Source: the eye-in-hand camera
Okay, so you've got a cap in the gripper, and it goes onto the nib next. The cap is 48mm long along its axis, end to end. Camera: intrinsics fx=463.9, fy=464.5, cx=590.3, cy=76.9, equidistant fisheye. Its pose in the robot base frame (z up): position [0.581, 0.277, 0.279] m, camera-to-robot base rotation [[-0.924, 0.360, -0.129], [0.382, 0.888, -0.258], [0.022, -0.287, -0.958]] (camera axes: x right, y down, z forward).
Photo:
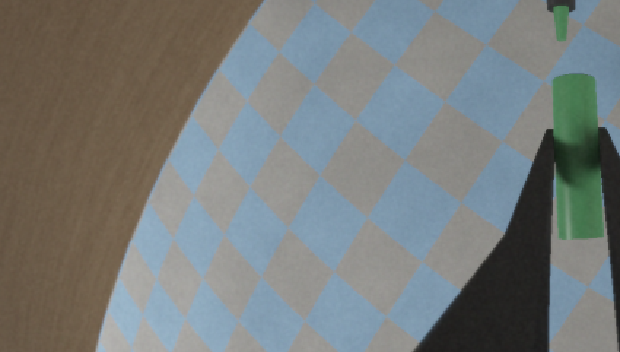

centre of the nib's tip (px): (561, 40)
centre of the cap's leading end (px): (573, 79)
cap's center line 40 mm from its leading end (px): (579, 212)
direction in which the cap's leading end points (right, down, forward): [-0.05, -0.96, 0.29]
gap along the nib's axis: 11.9 mm
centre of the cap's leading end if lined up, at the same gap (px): (562, 77)
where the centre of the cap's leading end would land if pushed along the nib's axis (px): (572, 42)
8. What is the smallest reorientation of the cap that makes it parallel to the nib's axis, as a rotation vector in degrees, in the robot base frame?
[-4, 2, -1]
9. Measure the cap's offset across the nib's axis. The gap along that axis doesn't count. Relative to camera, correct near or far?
Near
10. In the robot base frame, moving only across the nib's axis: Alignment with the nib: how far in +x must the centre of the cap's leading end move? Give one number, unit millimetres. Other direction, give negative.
3.3
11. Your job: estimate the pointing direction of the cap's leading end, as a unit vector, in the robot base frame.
[-0.33, -0.94, 0.00]
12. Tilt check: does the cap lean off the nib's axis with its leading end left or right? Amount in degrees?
left, 1°
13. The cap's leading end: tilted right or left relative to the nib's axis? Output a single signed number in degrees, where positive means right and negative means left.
-1
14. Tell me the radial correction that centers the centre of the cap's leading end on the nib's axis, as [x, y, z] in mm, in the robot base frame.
[3.3, -1.0, 3.3]
